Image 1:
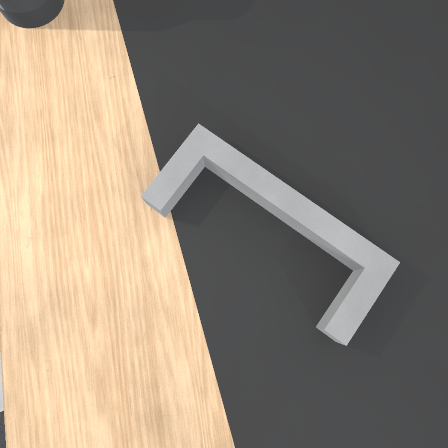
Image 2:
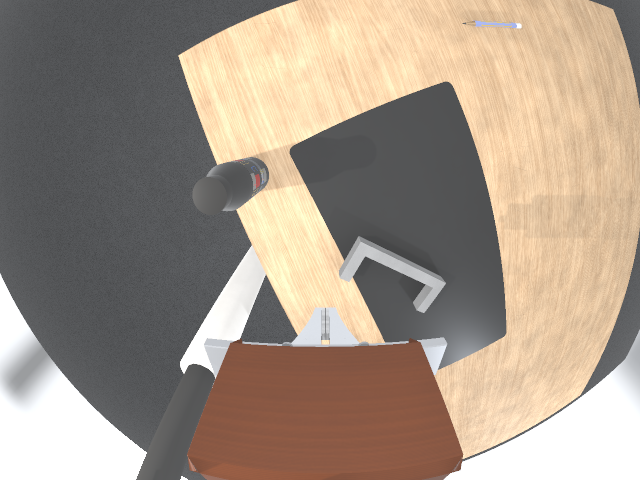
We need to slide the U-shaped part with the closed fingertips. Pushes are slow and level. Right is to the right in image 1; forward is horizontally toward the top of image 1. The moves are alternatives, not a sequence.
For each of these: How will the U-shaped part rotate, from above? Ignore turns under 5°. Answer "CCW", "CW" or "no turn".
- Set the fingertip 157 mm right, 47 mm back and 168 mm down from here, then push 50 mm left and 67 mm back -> CW
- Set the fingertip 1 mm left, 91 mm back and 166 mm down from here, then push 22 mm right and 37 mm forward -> CW
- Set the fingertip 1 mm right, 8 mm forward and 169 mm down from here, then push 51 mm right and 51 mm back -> no turn
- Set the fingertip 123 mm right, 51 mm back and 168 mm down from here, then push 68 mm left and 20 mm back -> CCW
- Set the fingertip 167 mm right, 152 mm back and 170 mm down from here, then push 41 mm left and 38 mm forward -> no turn
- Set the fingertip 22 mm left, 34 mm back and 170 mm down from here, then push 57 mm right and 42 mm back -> CCW
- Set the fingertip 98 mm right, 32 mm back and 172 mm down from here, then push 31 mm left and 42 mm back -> CCW
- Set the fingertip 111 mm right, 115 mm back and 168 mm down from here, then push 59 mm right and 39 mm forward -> CCW
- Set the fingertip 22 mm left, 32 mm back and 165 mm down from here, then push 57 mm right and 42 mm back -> CCW
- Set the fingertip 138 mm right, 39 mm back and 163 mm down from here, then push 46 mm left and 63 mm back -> CW
